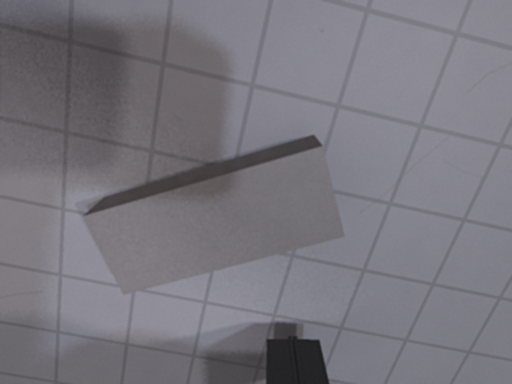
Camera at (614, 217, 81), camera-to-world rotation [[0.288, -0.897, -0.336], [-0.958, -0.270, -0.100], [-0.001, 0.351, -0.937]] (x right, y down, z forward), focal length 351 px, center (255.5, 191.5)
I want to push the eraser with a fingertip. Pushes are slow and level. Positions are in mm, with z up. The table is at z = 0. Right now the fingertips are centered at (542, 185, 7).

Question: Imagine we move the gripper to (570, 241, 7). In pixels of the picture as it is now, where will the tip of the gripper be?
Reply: (99, 220)

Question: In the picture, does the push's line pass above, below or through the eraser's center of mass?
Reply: Below it

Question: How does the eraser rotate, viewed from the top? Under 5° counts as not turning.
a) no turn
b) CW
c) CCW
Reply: b

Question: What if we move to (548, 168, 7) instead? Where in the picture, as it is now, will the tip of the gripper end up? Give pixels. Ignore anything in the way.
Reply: (355, 360)
